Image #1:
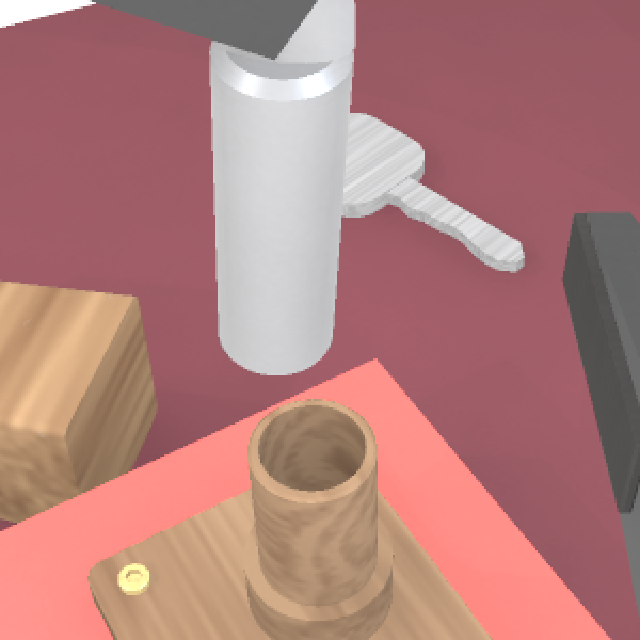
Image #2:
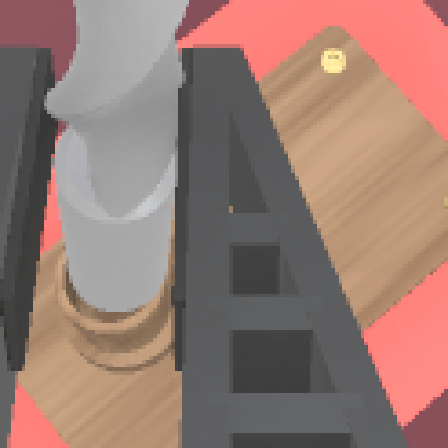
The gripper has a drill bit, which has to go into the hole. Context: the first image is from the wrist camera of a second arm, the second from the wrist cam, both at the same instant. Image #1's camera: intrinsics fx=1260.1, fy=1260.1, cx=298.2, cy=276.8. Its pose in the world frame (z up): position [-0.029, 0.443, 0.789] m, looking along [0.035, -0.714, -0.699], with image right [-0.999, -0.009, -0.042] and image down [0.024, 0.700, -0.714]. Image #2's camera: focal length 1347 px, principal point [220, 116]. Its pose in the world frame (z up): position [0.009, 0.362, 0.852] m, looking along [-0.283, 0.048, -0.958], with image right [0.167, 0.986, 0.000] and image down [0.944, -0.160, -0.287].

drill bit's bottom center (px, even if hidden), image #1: [275, 336]
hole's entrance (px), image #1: [312, 447]
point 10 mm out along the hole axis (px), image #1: [309, 390]
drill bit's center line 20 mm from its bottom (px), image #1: [278, 199]
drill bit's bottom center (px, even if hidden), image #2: [117, 266]
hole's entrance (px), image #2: [109, 276]
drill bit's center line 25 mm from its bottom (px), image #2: [116, 201]
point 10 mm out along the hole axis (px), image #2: [103, 262]
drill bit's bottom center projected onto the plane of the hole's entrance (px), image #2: [129, 295]
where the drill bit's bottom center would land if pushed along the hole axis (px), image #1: [285, 463]
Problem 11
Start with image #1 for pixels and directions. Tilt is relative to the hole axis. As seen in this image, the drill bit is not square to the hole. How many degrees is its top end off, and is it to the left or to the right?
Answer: 4 degrees, to the right
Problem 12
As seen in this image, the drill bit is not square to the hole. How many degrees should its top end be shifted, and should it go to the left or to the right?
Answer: 4 degrees, to the left
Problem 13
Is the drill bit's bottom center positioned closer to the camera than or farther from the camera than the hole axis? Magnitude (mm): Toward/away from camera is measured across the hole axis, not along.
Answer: 2.1 mm closer
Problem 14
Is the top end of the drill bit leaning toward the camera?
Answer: Yes
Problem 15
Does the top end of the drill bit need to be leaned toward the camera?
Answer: No
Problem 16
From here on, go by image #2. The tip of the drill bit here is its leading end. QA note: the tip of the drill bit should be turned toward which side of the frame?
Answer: Right
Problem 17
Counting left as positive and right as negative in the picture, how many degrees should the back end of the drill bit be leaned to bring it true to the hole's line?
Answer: 4°
